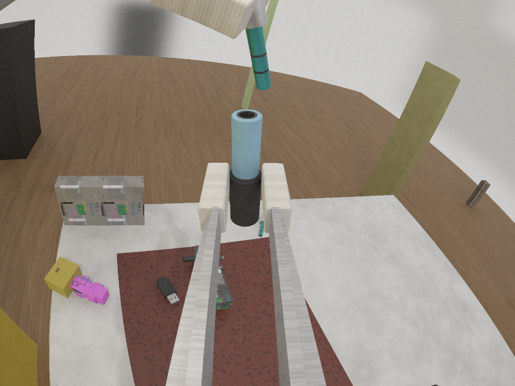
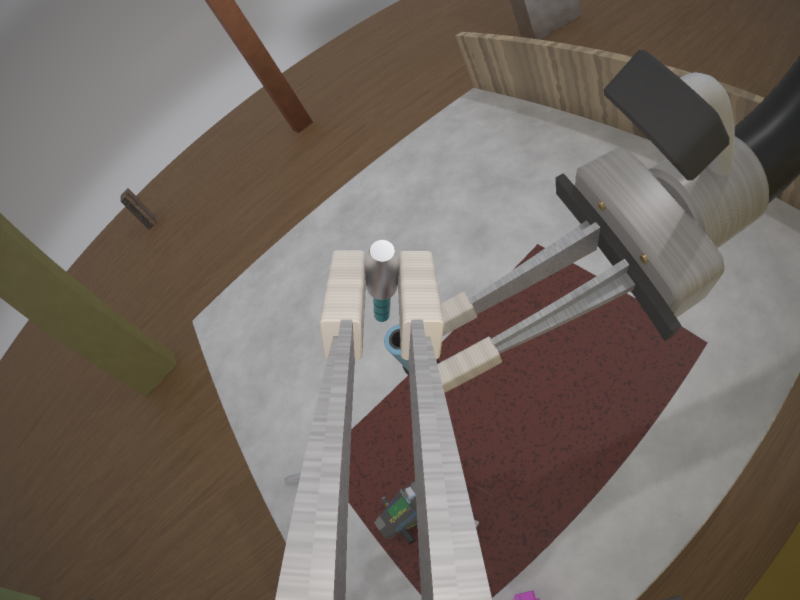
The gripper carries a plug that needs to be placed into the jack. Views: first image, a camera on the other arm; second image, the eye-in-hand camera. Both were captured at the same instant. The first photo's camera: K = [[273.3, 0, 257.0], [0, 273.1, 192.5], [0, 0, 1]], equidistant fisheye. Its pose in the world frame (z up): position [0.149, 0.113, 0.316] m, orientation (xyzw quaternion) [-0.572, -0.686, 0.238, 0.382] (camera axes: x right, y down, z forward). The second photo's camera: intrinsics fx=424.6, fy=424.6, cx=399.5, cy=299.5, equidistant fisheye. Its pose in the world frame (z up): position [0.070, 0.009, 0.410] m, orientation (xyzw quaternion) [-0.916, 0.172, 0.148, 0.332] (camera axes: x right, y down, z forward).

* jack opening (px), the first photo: [247, 114]
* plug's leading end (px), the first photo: [264, 87]
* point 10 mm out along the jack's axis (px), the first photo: [247, 93]
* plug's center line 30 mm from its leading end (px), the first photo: [253, 23]
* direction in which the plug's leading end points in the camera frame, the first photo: [0.14, 0.55, 0.82]
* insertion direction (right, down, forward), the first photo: [-0.04, 0.76, 0.65]
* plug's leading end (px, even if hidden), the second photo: [381, 315]
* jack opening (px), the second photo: [399, 339]
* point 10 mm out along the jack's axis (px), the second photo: [392, 330]
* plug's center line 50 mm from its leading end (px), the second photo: [382, 257]
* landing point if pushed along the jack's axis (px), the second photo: [391, 326]
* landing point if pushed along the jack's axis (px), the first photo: [262, 114]
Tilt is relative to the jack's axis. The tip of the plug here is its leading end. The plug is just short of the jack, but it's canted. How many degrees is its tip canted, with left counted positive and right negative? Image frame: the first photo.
-11°
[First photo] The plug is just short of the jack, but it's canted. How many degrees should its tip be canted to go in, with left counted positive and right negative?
+11°
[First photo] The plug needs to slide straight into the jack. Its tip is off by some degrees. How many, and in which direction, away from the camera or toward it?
16 degrees, away from the camera.
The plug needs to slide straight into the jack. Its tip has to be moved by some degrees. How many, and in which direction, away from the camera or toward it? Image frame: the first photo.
16 degrees, toward the camera.
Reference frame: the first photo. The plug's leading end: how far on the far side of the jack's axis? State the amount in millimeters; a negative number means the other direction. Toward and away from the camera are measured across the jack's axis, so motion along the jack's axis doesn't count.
1.2
